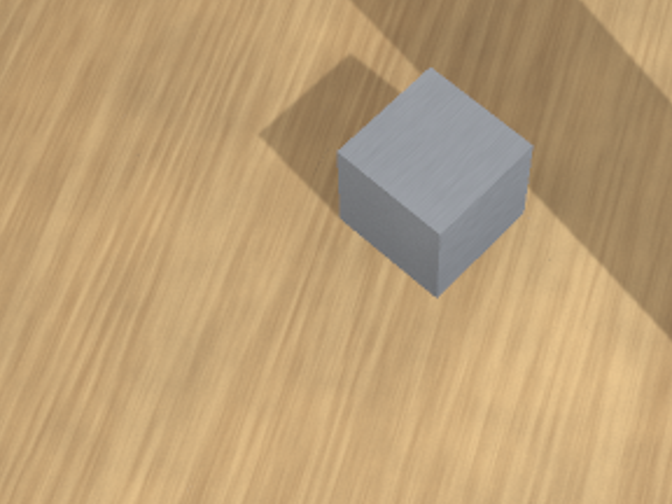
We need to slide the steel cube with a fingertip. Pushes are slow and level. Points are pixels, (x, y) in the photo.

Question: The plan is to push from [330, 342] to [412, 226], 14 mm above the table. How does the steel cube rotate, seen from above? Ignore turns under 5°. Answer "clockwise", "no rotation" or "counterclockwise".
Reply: no rotation
